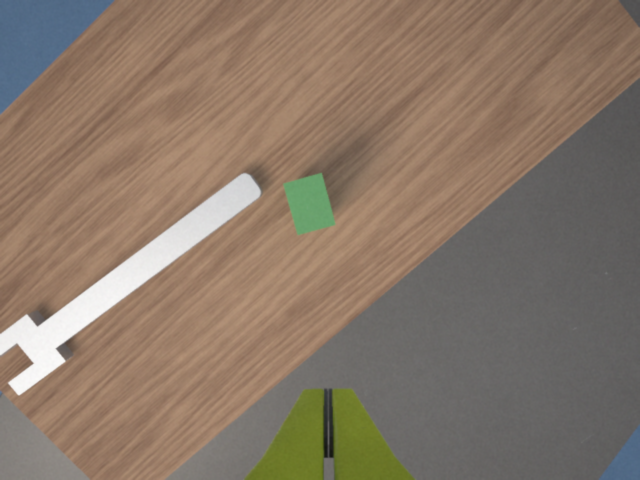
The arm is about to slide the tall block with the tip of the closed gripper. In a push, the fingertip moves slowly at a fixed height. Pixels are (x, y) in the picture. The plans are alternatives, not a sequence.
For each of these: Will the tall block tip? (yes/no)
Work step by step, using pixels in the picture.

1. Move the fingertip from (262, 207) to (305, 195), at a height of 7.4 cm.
Center of mass: (311, 202)
The push is 7.4 cm up, and the edge of the base is 1.5 cm past the center of mass.
Tipping takes table friction over about 0.2, and most tables have more.
Answer: yes

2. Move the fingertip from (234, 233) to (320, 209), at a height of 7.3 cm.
Center of mass: (311, 202)
The push is 7.3 cm up, and the edge of the base is 1.5 cm past the center of mass.
Tipping takes table friction over about 0.2, and most tables have more.
Answer: yes
